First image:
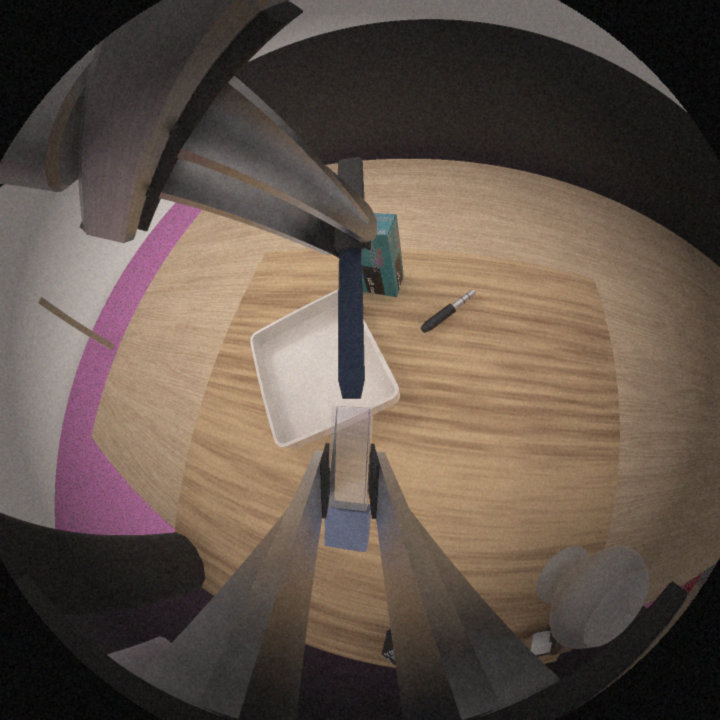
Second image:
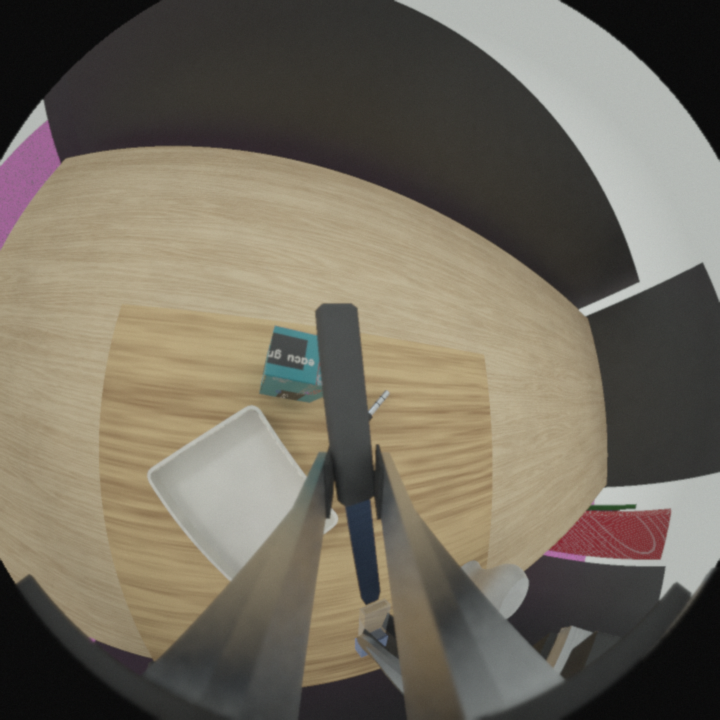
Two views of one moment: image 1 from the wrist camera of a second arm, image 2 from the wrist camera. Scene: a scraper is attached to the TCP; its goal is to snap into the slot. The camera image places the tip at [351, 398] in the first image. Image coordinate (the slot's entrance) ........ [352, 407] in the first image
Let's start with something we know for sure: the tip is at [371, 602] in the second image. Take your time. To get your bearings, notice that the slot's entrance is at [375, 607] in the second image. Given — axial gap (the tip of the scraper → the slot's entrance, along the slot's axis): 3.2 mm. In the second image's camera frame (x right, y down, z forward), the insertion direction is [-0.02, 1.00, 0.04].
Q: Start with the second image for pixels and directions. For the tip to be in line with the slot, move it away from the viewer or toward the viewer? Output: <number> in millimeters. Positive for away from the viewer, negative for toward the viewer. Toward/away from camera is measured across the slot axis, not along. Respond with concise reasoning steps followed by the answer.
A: The second image: tip at [371, 602], slot at [375, 607]
The first image: tip at [351, 398], slot at [352, 407]
Let g be the gap along the axis, d the offset away from the second image's camera, and s the offset to the right in the second image
s ≈ -2.1 mm
In the second image it looks 2.6 mm out along the axis: 0.54 g + 0.84 d + 0.01 s = 2.6
In the first image it looks 3.4 mm out along the axis: 0.99 g + 0.07 d - 0.07 s = 3.4
Solving: g = 3.2 mm, d = 1.1 mm
Final answer: -1.1

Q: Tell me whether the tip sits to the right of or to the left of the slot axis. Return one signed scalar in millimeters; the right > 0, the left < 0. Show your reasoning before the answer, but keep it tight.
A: Tip at [371, 602], slot at [375, 607]
Gap along the axis ≈ 3.2 mm
Pushed straight in, it lands at [371, 605]
Its miss has a component of 3.8 px to the left
Scale that way ≈ 1.84 px/mm
Offset = 3.8 / 1.84 = 2.1 mm
Final answer: -2.1

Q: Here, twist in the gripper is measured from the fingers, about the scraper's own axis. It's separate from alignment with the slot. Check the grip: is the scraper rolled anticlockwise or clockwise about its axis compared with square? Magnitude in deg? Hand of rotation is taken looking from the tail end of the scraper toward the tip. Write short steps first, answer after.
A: Across its tip, its midline runs from [365, 605] to [378, 599]
Square in the fingers, that would run from [364, 603] to [379, 601]
So it's rolled about 26° anticlockwise
Final answer: 26° anticlockwise

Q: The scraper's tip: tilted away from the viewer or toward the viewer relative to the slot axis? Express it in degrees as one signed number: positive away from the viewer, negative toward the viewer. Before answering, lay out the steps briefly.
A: If it were straight, the scraper would be seen about 33° from end-on
It's seen about 36° from end-on
Its tail end leans 36 - 33 = 3° away from the viewer, so its tip points toward the viewer
Final answer: -3

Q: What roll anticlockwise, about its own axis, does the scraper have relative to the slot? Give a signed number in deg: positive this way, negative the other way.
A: -1

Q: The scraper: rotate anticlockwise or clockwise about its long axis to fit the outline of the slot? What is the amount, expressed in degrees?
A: 1° anticlockwise
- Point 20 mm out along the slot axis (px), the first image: [355, 358]
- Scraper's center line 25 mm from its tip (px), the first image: [350, 340]
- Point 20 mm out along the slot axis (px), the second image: [377, 588]
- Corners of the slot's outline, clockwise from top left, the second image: [362, 609], [384, 600], [387, 604], [366, 613]
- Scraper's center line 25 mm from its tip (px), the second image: [367, 575]
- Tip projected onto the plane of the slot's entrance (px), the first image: [351, 406]

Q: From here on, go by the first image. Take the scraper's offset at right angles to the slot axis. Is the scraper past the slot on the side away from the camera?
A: Yes
